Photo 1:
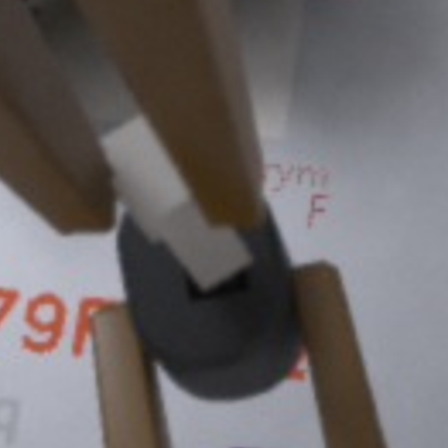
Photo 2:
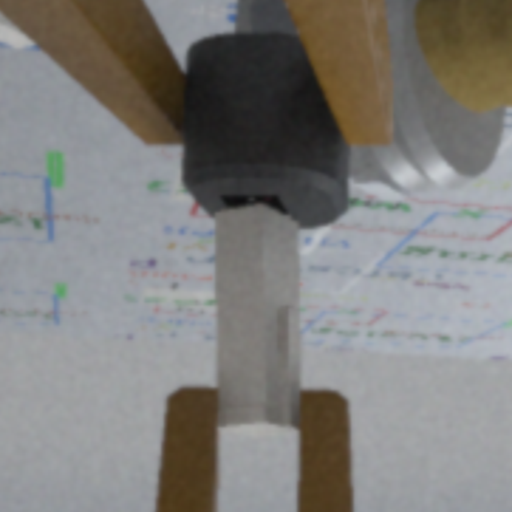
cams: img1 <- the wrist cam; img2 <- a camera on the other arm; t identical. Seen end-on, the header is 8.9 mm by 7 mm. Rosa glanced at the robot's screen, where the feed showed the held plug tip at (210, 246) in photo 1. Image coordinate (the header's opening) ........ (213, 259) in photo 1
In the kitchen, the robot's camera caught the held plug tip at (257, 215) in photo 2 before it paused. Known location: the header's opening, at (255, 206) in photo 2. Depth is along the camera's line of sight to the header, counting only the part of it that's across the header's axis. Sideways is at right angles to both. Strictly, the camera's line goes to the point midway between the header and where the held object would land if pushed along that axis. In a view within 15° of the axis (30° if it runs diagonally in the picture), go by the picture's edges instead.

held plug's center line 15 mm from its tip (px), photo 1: (179, 202)
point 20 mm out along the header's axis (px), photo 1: (179, 199)
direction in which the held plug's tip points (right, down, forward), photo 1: [0.04, 0.15, 0.99]
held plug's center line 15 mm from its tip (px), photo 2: (259, 336)
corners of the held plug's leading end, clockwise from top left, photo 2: (214, 209), (262, 202), (298, 220), (252, 227)
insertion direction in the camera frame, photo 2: [0.00, -0.99, 0.16]
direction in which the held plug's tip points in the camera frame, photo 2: [-0.04, -0.99, 0.16]
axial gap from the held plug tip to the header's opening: 1 mm
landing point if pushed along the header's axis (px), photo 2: (257, 210)
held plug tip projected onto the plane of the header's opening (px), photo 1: (211, 247)

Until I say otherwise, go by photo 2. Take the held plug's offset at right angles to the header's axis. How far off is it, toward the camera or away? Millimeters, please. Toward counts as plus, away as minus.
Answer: -1 mm

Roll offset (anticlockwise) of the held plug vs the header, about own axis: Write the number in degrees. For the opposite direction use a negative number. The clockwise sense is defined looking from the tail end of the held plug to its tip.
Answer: 20

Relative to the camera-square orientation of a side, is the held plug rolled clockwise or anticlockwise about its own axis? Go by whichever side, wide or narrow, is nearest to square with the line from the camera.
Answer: anticlockwise

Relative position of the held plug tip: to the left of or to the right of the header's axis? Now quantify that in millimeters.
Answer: 0 mm

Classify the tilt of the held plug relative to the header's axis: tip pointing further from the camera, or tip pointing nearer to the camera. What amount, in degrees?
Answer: further, 1°

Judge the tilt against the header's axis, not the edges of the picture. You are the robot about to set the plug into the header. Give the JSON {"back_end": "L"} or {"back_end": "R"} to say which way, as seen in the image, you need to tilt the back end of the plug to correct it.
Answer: {"back_end": "L"}

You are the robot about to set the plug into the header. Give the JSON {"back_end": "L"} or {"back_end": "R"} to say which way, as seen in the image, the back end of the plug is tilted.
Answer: {"back_end": "R"}

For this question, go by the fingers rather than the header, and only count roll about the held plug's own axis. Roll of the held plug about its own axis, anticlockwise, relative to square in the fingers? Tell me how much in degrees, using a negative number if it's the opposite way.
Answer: 29
